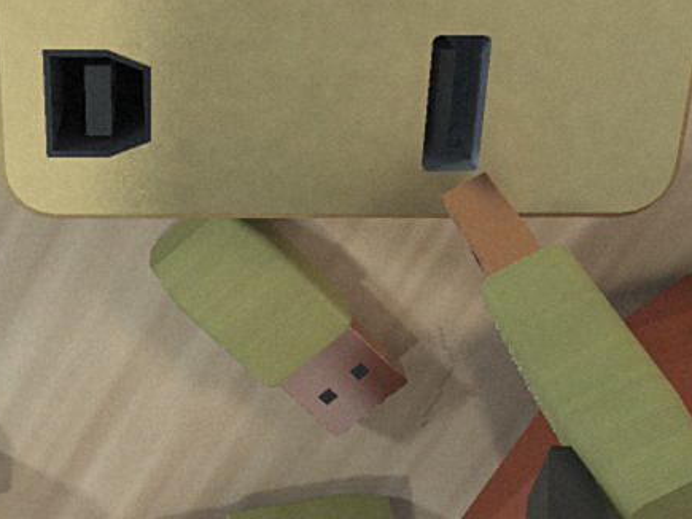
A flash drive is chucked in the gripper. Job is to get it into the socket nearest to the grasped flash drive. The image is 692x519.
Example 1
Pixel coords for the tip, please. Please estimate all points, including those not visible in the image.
[485, 228]
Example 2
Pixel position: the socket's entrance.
[455, 104]
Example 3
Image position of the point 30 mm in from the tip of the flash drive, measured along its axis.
[660, 490]
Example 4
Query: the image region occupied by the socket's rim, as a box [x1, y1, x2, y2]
[420, 35, 492, 171]
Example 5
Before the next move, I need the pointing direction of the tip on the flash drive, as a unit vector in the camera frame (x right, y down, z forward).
[-0.18, -0.51, 0.84]
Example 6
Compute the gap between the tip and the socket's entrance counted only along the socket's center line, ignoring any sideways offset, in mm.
3 mm
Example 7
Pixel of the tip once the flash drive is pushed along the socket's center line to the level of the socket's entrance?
[475, 212]
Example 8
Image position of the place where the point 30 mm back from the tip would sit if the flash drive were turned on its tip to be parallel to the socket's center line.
[609, 434]
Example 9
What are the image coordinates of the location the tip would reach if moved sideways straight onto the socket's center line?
[465, 118]
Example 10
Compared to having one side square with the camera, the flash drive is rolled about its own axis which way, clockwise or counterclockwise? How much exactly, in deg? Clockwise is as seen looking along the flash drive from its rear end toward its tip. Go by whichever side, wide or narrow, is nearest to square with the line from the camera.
Clockwise, 6°
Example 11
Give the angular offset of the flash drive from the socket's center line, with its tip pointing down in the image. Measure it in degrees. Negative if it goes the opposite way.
-10
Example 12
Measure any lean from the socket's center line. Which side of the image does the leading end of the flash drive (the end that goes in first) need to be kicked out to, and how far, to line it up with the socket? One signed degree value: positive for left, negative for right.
-8°
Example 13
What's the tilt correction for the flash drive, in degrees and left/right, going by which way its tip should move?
8° right
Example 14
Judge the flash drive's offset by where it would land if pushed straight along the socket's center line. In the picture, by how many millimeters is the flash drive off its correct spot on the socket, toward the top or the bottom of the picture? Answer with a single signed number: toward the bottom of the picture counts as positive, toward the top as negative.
+10 mm
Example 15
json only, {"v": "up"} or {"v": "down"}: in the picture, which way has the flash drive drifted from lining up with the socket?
{"v": "down"}
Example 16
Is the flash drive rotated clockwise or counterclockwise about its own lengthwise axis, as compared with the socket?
Counterclockwise
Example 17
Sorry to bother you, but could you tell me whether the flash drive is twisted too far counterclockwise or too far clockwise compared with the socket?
Counterclockwise
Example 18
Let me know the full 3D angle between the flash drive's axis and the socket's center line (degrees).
13°
